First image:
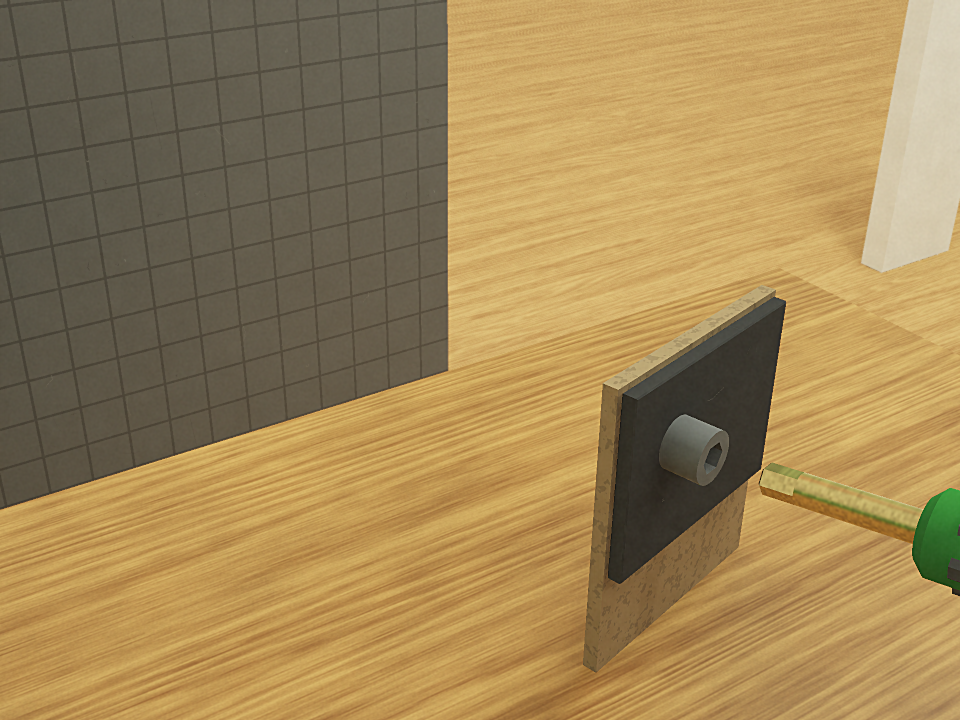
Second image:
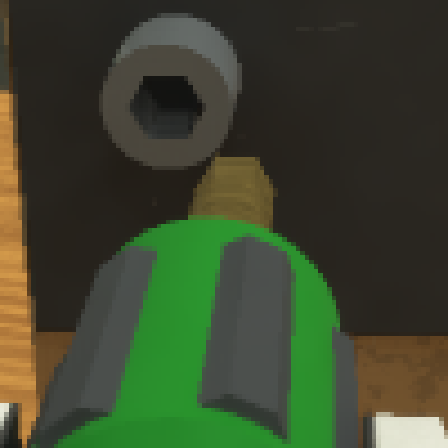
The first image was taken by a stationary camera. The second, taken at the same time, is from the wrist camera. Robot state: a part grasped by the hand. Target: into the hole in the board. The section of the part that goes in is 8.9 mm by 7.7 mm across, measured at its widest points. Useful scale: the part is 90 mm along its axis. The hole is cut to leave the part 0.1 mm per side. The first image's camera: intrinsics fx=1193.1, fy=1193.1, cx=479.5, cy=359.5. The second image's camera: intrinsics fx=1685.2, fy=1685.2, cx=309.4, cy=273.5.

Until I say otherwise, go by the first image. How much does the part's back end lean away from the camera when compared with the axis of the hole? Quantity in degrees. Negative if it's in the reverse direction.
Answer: -1.4
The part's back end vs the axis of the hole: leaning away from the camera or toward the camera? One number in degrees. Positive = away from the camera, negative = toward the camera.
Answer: -1.4
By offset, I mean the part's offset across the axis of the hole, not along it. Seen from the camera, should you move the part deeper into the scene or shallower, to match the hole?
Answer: Shallower
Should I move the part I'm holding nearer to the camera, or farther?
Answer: I should move it nearer.
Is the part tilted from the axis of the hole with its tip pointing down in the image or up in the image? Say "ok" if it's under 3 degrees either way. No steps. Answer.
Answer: Down
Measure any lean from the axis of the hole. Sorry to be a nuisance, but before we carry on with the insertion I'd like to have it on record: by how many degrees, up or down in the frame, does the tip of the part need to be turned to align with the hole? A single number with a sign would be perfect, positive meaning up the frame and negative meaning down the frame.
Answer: +5.6°
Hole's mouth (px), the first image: [713, 458]
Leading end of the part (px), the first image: [765, 477]
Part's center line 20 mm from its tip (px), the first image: [836, 500]
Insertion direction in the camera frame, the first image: [-0.75, -0.33, 0.58]
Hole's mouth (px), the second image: [166, 107]
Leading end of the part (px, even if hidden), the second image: [235, 187]
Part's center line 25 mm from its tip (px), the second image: [224, 261]
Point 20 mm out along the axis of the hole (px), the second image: [144, 170]
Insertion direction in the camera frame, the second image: [0.04, -0.43, 0.90]
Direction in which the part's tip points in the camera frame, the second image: [0.01, -0.34, 0.94]
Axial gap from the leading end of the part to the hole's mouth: 11 mm
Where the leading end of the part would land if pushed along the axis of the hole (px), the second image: [243, 152]
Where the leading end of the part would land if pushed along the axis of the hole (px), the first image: [728, 461]
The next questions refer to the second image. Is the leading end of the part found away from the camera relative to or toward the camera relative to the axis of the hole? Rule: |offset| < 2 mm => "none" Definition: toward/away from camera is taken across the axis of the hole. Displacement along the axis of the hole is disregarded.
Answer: Away
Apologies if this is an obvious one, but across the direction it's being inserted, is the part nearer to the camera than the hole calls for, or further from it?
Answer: further
